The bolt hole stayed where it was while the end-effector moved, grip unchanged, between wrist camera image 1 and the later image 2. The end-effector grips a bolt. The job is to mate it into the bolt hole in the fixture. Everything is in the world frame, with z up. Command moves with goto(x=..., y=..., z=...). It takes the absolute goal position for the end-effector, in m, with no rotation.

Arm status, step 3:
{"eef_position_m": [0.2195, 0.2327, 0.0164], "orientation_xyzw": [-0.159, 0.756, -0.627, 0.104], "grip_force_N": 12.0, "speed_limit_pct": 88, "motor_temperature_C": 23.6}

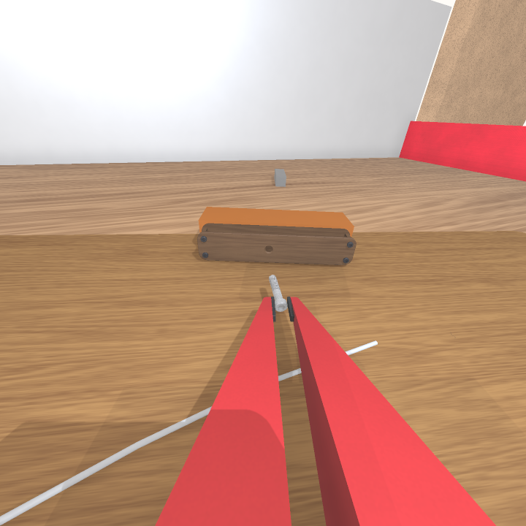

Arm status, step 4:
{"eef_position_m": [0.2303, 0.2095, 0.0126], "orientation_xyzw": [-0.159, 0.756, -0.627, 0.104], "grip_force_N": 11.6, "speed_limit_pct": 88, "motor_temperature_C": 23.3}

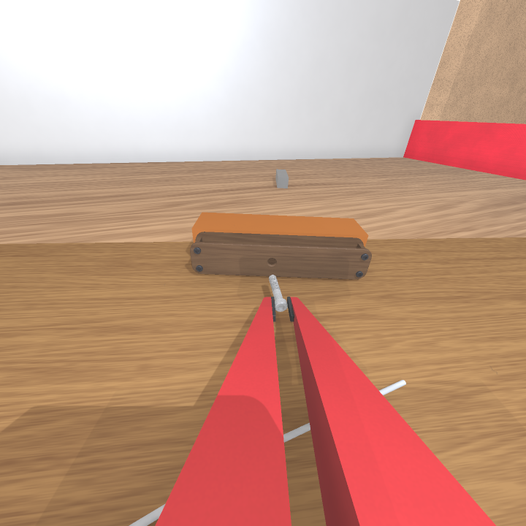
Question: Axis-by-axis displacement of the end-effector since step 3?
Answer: [0.0108, -0.0232, -0.0038]
